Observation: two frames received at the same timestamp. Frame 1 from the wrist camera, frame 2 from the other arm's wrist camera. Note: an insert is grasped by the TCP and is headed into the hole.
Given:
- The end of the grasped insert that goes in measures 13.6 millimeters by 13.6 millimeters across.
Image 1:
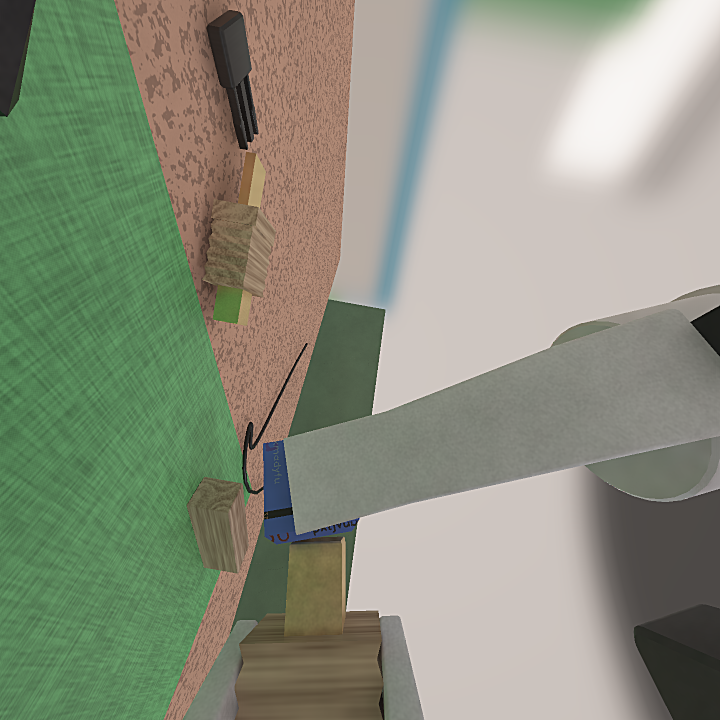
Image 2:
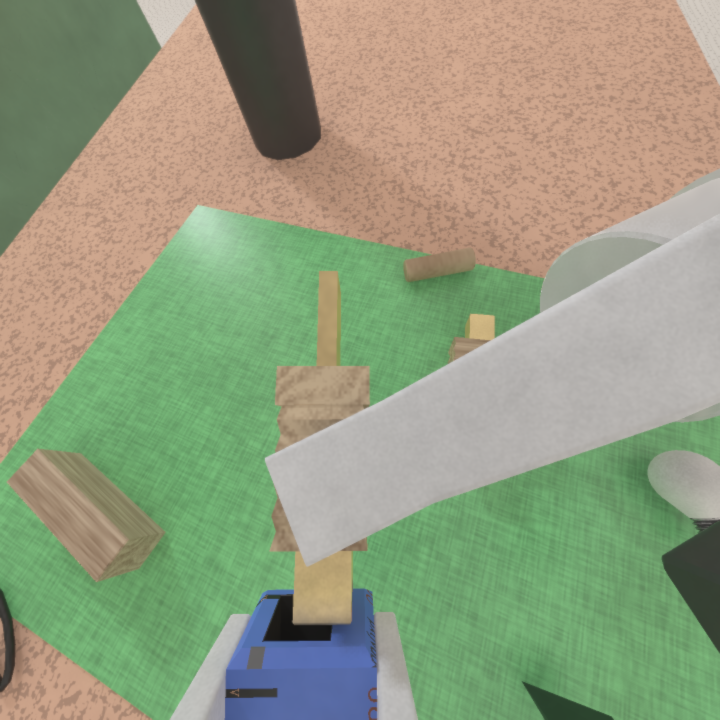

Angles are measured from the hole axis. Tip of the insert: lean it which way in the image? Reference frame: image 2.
Right
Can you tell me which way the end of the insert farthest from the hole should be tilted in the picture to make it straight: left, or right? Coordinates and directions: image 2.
Left
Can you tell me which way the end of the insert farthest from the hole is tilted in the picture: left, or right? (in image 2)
Right
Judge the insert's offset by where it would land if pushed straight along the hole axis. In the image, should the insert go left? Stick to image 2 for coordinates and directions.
Yes
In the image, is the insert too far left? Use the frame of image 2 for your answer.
No
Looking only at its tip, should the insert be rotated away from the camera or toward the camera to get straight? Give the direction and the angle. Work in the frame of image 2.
Away from the camera, 7.1°
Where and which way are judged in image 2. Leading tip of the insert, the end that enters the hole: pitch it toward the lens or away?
Away
